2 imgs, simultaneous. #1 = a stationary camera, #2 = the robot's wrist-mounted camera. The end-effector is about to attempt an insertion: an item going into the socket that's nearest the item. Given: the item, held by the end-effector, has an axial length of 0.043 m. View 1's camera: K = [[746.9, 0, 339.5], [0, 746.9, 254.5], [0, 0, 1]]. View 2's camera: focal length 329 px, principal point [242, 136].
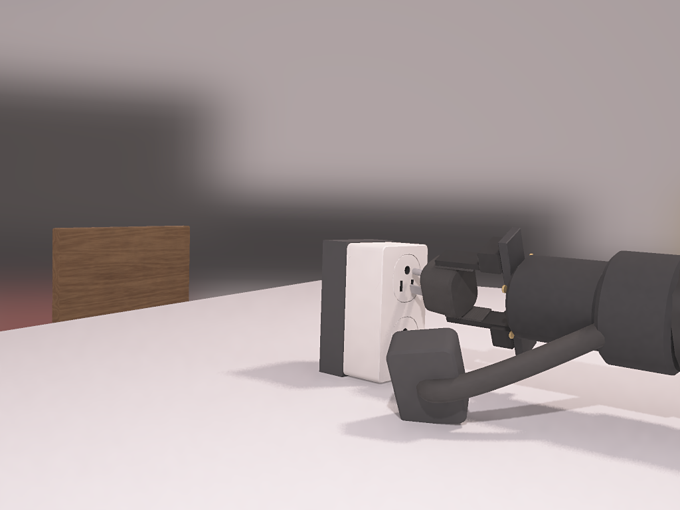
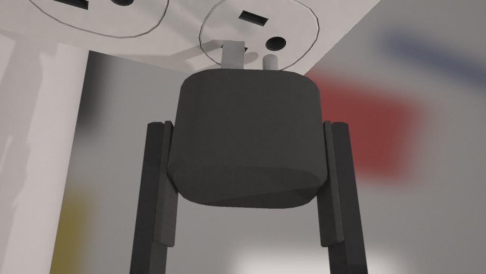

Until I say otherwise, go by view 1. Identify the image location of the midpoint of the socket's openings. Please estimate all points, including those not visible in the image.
[407, 278]
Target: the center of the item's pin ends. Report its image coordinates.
[414, 278]
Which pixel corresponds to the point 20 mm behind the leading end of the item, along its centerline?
[437, 283]
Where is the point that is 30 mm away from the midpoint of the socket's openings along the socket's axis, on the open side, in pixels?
[441, 282]
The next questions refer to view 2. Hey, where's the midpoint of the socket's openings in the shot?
[258, 38]
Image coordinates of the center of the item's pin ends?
[251, 57]
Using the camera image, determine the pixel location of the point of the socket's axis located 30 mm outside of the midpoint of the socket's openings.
[267, 127]
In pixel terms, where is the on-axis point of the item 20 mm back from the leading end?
[249, 111]
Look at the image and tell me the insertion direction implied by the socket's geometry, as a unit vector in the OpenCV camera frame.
[-0.05, -0.90, 0.44]
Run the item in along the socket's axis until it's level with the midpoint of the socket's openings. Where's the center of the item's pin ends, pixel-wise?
[250, 51]
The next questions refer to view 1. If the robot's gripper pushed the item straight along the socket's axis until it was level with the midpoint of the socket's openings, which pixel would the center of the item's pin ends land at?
[411, 277]
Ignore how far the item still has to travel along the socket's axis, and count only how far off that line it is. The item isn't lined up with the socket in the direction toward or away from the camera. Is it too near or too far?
Too far
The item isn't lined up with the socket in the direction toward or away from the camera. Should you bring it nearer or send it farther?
Nearer
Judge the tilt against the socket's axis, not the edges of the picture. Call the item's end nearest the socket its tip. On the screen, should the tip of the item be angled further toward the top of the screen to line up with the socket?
No
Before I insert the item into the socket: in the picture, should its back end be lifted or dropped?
Lifted
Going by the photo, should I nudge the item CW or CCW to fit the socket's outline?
Nudge it 26° CW.
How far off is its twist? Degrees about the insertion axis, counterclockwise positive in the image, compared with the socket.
+26
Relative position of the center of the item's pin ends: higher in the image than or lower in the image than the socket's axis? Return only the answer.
Higher
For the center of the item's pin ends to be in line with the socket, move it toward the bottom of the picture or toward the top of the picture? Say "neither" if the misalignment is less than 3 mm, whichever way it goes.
neither
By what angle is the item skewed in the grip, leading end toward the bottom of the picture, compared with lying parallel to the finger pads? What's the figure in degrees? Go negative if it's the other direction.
-2
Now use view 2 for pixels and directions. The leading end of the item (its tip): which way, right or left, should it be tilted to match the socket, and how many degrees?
Left, 5°
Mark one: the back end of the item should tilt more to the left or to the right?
right
